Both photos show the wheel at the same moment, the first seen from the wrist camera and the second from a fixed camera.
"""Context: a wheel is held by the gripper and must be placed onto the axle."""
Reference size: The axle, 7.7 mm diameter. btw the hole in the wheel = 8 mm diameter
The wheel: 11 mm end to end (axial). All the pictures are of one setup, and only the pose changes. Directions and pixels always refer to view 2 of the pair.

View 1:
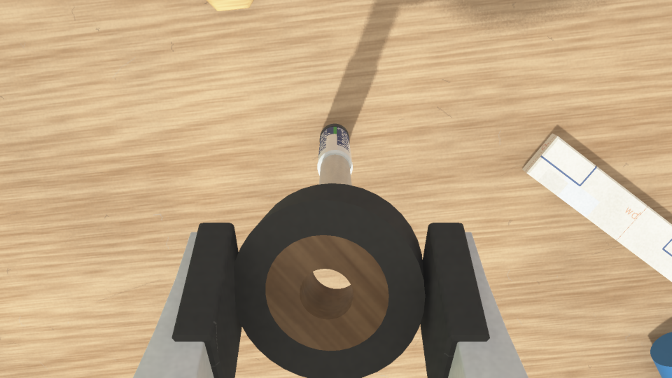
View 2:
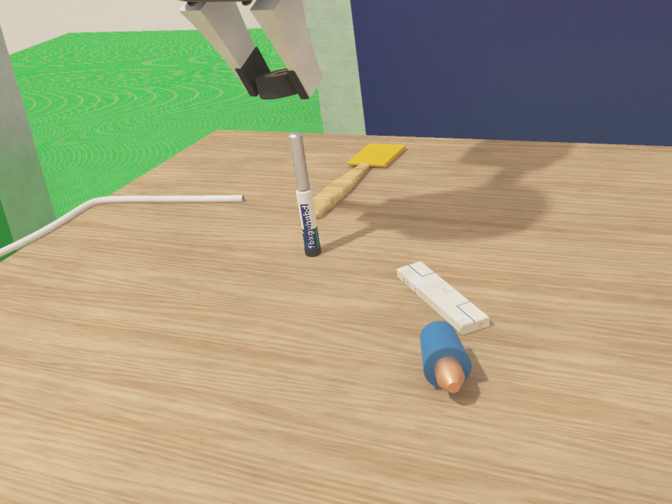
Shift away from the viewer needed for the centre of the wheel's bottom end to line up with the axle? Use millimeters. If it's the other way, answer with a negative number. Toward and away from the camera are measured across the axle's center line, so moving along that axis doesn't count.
1.8

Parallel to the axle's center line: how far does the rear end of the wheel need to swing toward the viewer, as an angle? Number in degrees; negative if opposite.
6

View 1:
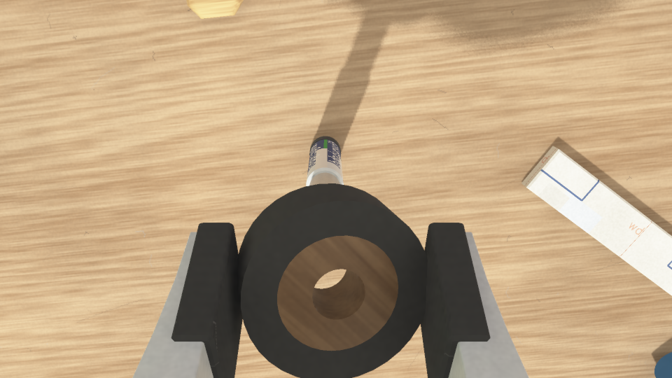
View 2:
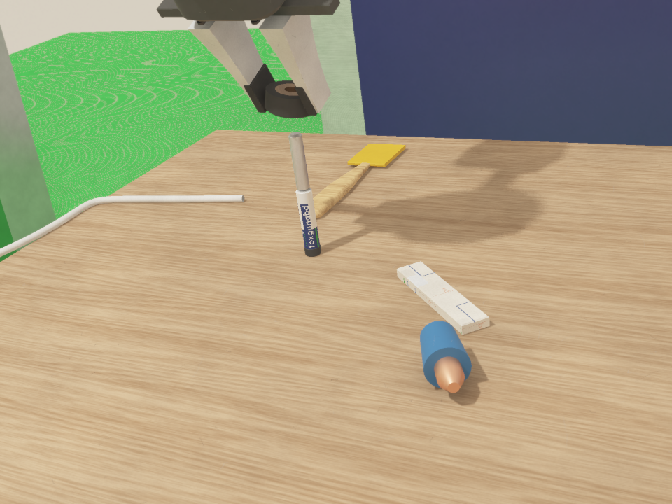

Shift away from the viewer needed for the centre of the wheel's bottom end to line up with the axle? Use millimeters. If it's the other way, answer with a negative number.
0.0

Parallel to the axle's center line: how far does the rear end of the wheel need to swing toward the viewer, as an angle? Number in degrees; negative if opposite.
-6

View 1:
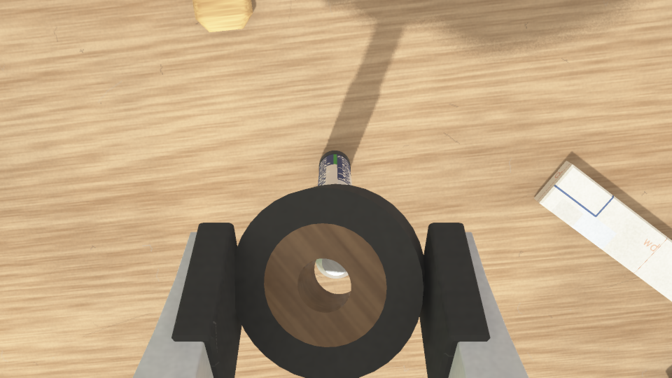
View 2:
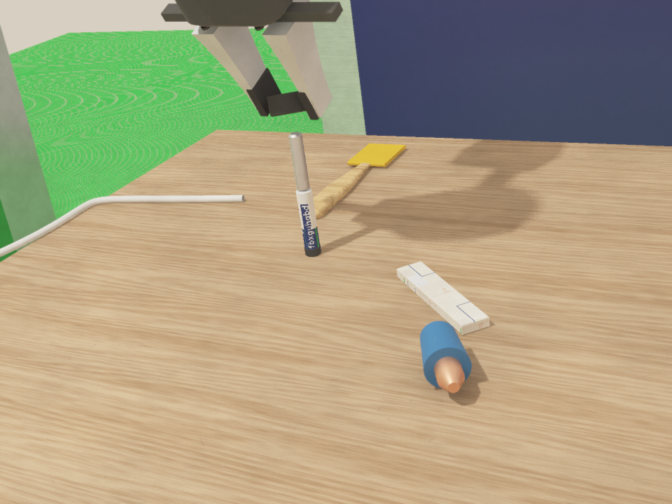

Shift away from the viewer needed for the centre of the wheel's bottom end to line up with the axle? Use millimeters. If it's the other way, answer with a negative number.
-2.5

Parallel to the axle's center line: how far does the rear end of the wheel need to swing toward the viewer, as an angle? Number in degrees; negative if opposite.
17

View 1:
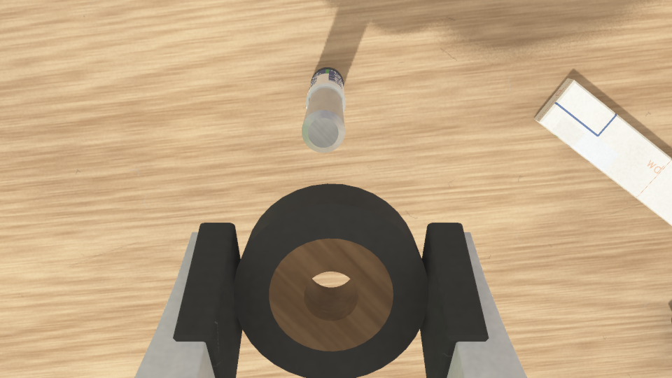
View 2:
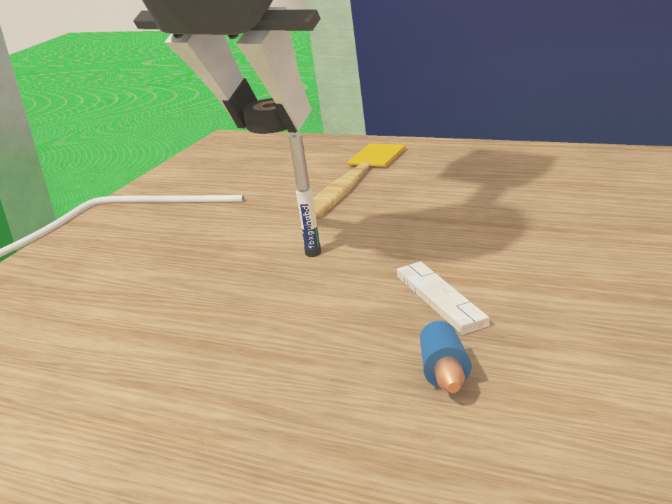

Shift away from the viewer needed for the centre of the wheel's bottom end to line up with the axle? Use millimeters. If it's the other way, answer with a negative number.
16.5

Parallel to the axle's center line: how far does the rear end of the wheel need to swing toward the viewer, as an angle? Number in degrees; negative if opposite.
1

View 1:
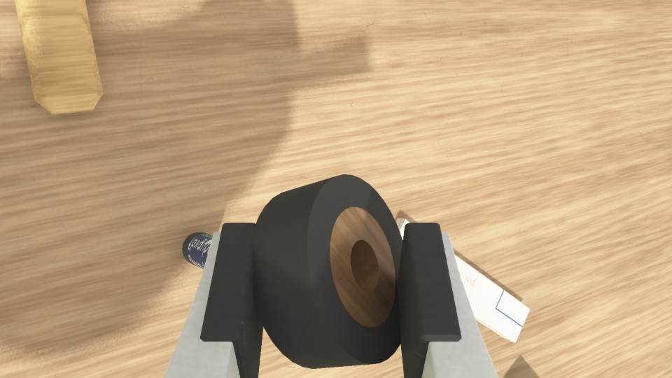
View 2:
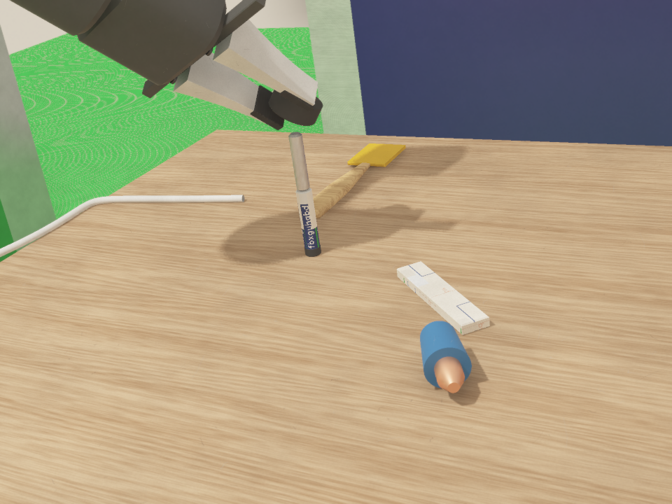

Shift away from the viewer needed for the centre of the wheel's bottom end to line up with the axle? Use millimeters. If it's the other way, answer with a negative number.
-7.6

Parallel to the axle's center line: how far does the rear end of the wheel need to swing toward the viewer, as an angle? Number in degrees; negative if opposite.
-8
